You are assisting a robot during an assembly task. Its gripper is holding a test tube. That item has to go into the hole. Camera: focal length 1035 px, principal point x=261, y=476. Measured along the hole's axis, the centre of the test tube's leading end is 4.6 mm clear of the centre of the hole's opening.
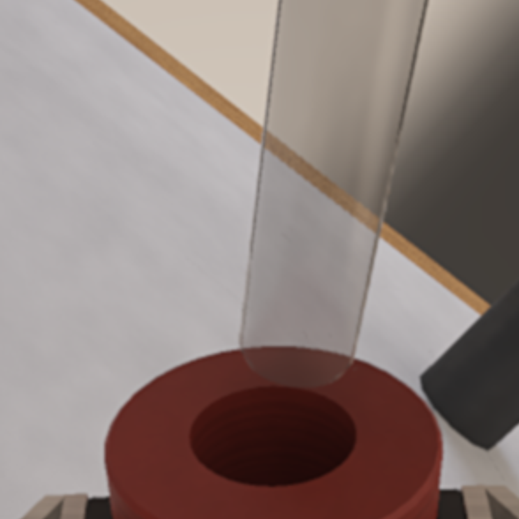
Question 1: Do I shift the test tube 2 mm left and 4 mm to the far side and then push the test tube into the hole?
Not yet. That move goes the wrong way. Swing the test tube's rear end 8° left and 3° to the far side, pivoting on its tip. Shift the test tube 2 mm left and 4 mm to the near side. Then guide it straight in.
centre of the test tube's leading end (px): x=295, y=355
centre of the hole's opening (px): x=272, y=433
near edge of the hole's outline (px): x=272, y=486
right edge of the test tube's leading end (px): x=347, y=360
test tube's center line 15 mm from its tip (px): x=325, y=172
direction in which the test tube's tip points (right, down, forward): [-0.11, 0.74, 0.67]
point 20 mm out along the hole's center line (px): x=267, y=183
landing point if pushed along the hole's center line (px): x=295, y=404
